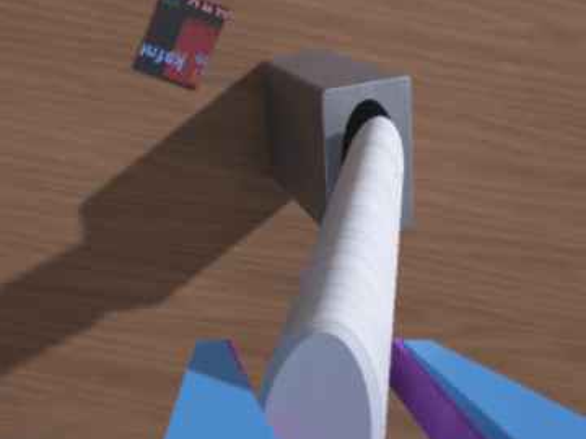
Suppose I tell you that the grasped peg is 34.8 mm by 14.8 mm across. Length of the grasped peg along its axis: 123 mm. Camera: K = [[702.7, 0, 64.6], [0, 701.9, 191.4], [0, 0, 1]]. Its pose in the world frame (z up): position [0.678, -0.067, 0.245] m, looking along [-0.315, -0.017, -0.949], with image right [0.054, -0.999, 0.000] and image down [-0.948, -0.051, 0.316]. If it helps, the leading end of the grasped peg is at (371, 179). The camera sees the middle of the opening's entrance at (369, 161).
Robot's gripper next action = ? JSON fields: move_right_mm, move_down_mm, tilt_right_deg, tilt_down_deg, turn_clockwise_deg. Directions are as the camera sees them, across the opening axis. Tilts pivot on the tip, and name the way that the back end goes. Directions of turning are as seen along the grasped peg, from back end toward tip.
{"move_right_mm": 1.3, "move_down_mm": -3.3, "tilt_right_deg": 26, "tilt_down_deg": 0, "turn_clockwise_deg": -10}

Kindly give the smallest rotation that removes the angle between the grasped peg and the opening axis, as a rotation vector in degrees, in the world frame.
[26, 1, 0]

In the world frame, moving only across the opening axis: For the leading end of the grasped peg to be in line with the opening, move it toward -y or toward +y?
-y

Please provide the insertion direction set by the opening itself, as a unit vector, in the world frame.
[0.00, 0.00, -1.00]

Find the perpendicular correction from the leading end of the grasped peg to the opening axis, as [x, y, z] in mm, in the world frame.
[3.4, -1.1, 0.0]

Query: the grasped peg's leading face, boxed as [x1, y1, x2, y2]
[346, 121, 398, 234]

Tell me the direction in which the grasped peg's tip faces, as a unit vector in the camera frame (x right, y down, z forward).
[0.43, -0.28, 0.86]

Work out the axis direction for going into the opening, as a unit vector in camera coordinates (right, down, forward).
[0.00, -0.32, 0.95]

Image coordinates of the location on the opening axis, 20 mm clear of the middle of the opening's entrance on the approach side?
(402, 183)

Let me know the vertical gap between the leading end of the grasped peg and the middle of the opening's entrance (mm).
6

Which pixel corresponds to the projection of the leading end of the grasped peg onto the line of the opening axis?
(378, 167)

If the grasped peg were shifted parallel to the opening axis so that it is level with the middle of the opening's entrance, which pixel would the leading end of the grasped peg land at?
(363, 173)
